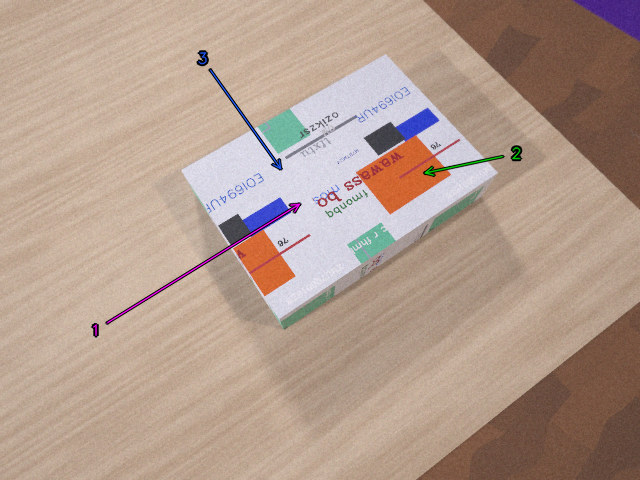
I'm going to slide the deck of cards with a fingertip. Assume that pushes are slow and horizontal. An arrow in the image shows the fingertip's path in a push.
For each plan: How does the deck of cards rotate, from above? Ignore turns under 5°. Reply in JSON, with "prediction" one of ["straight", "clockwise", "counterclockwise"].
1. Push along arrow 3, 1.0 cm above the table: {"prediction": "counterclockwise"}
